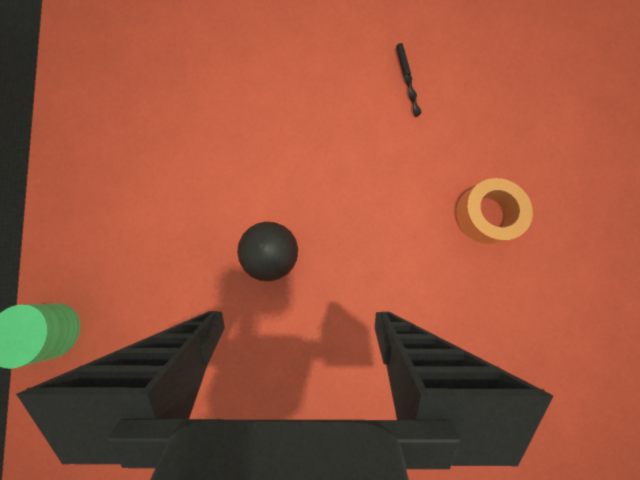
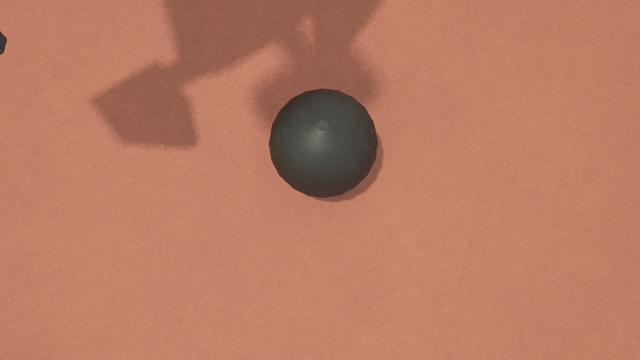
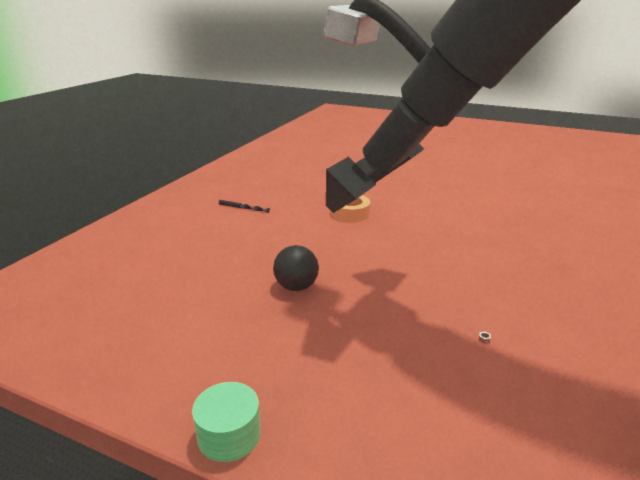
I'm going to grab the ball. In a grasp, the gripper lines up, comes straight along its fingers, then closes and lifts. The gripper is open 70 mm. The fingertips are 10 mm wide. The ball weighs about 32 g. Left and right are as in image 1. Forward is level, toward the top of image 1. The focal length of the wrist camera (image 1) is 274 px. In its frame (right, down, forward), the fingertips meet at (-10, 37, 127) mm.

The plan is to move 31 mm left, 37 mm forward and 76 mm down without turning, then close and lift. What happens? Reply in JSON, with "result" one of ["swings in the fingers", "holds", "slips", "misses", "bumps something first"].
{"result": "holds"}

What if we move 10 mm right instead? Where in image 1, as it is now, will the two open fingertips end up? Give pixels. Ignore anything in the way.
(245, 319) and (396, 319)

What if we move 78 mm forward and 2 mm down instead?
(235, 164) and (368, 164)

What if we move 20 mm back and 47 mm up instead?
(160, 407) and (410, 408)
